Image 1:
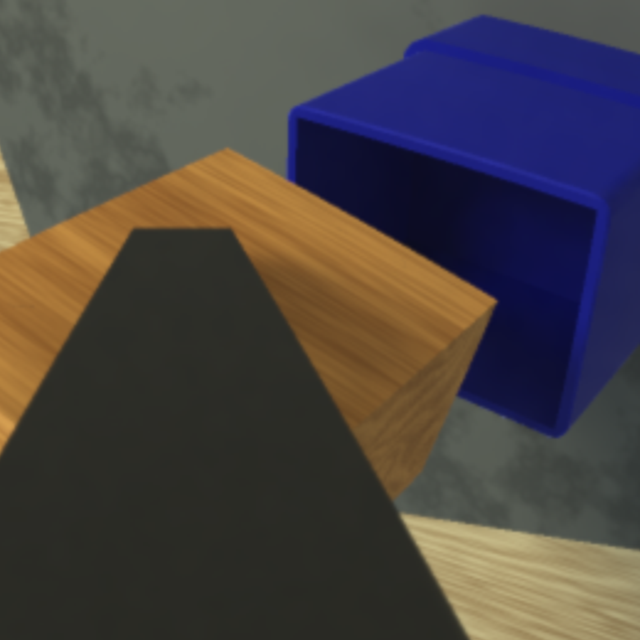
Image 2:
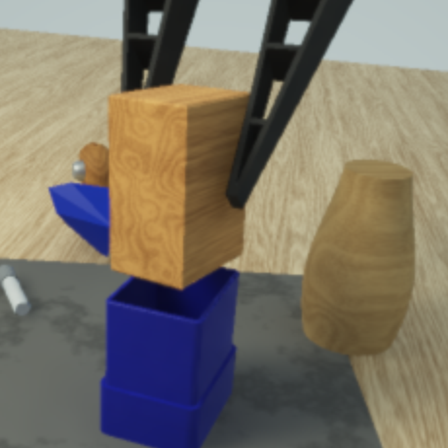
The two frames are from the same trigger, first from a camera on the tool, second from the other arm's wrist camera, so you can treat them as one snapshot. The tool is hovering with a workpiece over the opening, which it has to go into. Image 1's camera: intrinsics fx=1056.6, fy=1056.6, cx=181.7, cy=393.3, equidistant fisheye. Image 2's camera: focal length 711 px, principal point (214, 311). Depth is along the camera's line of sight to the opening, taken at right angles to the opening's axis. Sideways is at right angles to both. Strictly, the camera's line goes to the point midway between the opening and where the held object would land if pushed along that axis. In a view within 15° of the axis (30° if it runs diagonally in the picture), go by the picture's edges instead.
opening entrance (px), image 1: (427, 270)
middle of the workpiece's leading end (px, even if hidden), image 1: (330, 308)
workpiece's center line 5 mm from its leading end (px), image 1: (310, 322)
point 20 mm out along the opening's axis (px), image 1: (346, 329)
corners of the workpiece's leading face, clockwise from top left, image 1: (234, 153), (492, 300), (421, 462), (197, 316)
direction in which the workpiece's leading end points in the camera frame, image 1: [0.63, -0.43, 0.65]
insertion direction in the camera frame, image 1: [0.66, -0.45, 0.59]
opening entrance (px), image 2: (176, 284)
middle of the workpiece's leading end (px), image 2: (179, 263)
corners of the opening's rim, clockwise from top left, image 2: (110, 299), (158, 254), (235, 270), (197, 320)
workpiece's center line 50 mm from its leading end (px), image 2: (182, 123)
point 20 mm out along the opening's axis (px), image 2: (179, 236)
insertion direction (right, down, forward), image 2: [-0.08, 0.88, 0.47]
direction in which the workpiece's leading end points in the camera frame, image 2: [-0.04, 0.91, 0.42]
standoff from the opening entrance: 13 mm
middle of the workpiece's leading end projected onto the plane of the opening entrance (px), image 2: (177, 294)
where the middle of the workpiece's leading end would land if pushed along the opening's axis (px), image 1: (380, 273)
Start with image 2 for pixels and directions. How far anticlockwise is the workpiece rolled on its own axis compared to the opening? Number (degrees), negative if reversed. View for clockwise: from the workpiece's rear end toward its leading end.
-12.5
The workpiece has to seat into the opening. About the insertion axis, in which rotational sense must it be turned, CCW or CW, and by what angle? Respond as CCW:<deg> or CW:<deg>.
CCW:12.5
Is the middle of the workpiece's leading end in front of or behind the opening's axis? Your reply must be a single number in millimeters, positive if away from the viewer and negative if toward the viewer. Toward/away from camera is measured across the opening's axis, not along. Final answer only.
-8
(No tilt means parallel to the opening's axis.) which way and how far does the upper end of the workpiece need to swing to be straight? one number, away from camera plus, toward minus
-3.4°
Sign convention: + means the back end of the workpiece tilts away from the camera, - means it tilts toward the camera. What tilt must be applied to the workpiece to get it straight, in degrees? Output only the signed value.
-3.4
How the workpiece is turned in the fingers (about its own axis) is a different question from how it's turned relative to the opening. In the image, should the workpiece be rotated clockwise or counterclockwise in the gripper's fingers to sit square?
counterclockwise
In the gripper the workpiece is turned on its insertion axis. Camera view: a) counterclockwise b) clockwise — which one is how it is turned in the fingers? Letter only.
b
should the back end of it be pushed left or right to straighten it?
right
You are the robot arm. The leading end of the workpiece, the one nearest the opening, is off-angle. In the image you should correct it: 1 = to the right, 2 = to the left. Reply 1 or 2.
2
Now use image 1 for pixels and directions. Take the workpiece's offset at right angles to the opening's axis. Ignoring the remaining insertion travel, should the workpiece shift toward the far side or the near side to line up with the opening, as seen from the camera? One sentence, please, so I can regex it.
It should shift toward the near side.
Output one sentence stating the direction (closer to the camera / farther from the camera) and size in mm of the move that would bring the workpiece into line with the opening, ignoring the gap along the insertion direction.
Move it 7 mm closer to the camera.
